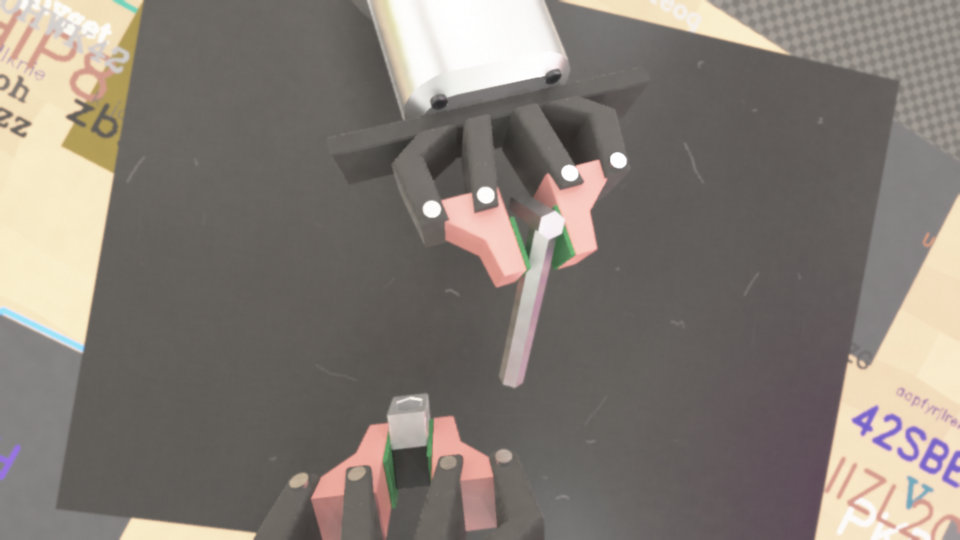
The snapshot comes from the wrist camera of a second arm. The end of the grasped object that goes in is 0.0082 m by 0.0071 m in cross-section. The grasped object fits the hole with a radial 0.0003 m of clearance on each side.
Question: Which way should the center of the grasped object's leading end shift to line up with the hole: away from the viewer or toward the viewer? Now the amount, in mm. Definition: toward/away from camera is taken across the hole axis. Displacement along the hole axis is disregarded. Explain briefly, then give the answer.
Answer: Leading end at (510, 380), hole at (408, 403)
Gap along the axis ≈ 1.3 mm
Pushed straight in, it lands at (510, 384)
Its miss has a component of 7.5 px away from the viewer
Scale that way ≈ 1.31 px/mm
Offset = 7.5 / 1.31 = 5.7 mm
Answer: toward, 5.7 mm
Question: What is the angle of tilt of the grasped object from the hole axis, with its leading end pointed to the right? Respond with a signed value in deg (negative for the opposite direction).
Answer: -11
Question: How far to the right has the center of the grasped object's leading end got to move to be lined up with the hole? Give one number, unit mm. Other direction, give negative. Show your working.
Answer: Leading end at (510, 380), hole at (408, 403)
Gap along the axis ≈ 1.3 mm
Pushed straight in, it lands at (510, 384)
Its miss has a component of 103.8 px to the right
Scale that way ≈ 3.08 px/mm
Offset = 103.8 / 3.08 = 33.7 mm
Answer: -33.7
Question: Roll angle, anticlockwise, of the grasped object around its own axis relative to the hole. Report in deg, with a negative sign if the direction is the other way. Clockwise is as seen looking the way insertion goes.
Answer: 13
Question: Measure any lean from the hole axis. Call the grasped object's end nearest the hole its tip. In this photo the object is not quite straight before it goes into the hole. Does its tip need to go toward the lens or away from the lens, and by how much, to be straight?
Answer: Toward the lens, 18°
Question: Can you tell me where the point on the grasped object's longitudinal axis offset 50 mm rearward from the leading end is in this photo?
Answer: (541, 240)
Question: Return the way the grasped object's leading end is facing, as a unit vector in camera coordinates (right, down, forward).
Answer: [-0.14, 0.91, 0.38]
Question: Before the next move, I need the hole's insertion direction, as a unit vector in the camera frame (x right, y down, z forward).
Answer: [0.08, 0.99, 0.11]
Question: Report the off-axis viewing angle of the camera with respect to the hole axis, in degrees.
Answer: 66 degrees
